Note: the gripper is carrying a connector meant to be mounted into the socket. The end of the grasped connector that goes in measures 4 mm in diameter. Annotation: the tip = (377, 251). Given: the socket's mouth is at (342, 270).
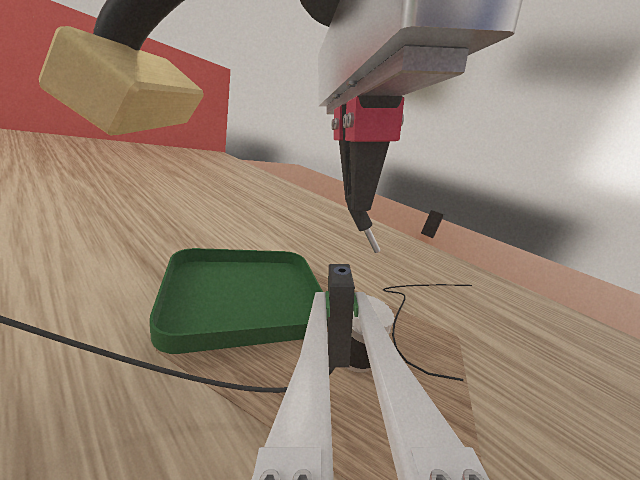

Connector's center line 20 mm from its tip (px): (364, 224)
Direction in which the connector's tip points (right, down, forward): [0.47, 0.83, 0.29]
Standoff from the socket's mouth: 11 mm
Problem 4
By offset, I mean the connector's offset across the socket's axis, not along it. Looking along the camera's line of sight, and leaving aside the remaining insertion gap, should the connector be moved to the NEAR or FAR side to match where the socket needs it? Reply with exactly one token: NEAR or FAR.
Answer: NEAR
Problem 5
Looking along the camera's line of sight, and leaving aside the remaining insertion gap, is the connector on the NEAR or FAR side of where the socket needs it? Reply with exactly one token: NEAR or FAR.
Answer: FAR
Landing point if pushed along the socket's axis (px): (376, 266)
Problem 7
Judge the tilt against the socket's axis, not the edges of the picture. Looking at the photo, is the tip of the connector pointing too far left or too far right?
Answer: It's pointing too far right.
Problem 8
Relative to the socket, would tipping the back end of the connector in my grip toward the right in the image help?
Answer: Yes
